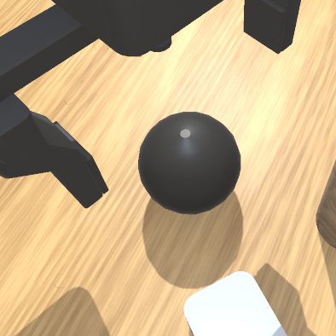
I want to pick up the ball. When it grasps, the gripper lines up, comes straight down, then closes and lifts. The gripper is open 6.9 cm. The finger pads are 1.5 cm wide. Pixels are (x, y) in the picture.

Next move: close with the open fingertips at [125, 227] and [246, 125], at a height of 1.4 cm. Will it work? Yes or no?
Yes
